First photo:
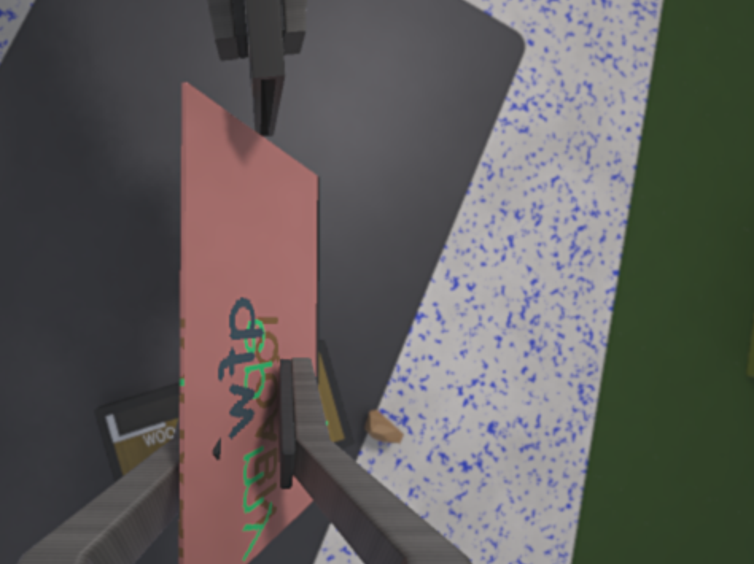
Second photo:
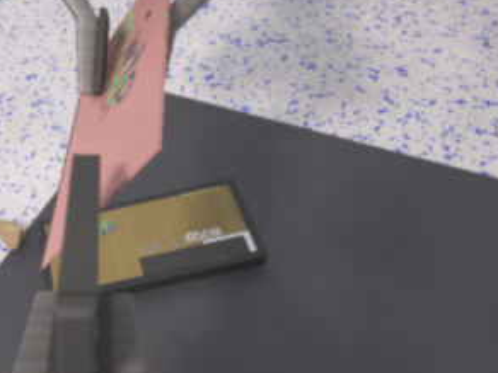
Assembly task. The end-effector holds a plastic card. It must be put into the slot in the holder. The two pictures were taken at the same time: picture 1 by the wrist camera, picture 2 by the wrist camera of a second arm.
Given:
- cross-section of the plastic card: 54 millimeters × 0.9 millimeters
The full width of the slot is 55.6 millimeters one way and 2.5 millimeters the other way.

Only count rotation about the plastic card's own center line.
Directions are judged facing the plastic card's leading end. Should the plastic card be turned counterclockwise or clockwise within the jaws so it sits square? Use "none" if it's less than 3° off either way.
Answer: Counterclockwise
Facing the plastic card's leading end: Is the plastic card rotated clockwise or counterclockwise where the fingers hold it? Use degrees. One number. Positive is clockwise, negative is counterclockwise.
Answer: +29.7
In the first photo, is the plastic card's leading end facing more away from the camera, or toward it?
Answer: Away
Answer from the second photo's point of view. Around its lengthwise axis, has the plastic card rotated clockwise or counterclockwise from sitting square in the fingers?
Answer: Clockwise
